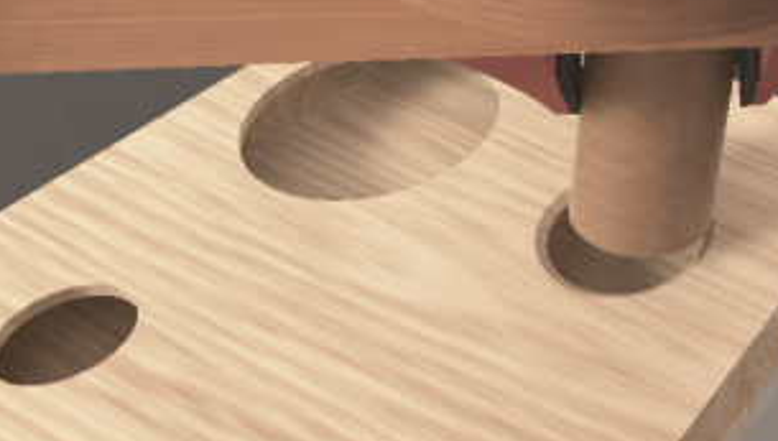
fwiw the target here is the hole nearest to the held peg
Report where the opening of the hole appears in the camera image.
(625, 229)

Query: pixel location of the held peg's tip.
(640, 218)

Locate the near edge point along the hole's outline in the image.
(628, 289)

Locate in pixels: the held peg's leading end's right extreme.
(701, 219)

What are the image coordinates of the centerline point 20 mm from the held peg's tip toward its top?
(652, 129)

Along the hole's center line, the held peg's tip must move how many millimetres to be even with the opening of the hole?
2 mm

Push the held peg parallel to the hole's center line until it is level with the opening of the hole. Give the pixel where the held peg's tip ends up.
(640, 227)

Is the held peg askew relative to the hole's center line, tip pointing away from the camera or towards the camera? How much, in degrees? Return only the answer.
8 deg towards

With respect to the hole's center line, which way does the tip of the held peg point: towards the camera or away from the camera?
towards

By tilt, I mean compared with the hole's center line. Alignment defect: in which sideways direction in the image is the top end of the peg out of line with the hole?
Right

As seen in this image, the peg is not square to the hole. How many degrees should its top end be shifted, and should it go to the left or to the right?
8 degrees, to the left

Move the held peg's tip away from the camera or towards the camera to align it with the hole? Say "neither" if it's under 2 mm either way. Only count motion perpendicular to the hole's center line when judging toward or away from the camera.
neither
